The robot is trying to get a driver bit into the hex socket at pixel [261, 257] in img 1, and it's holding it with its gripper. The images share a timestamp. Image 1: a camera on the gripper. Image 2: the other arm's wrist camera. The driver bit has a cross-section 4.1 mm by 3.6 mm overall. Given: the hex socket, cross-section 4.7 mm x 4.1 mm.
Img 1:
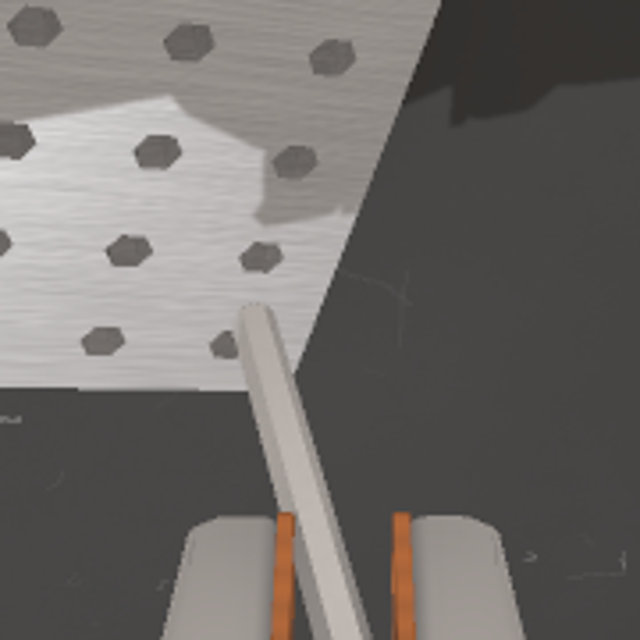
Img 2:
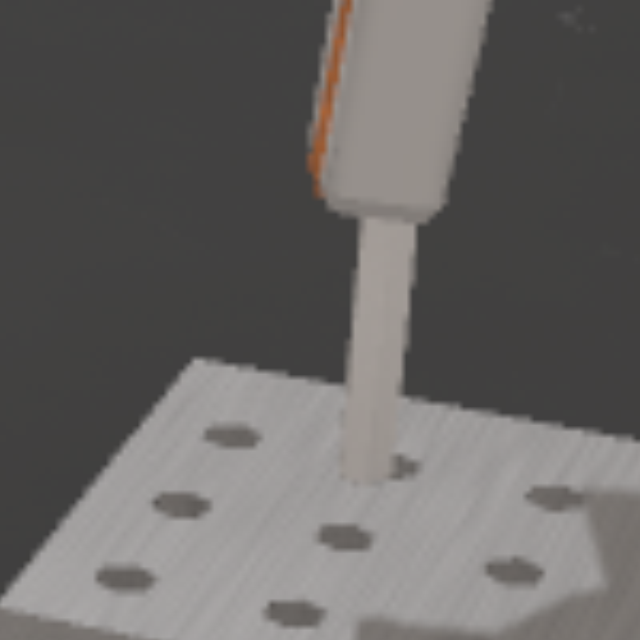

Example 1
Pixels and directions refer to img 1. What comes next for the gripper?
Tilt the driver bit's rear end 4 deg left and 3 deg toward the camera, pivoting on its tip. Roll it 17 deg clockwise, as seen from its rear end. Shift the driver bit 0.20 cm right and 0.39 cm away from the camera. Then slide it straight in.
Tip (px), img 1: (251, 315)
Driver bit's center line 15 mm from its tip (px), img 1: (292, 460)
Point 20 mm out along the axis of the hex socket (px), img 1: (298, 428)
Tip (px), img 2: (365, 472)
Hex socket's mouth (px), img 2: (294, 613)
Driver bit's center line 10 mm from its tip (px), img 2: (377, 342)
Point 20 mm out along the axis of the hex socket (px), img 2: (330, 349)
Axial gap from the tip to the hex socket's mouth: 1.00 cm
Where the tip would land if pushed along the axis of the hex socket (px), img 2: (346, 601)
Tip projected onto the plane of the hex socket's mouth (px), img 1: (235, 235)
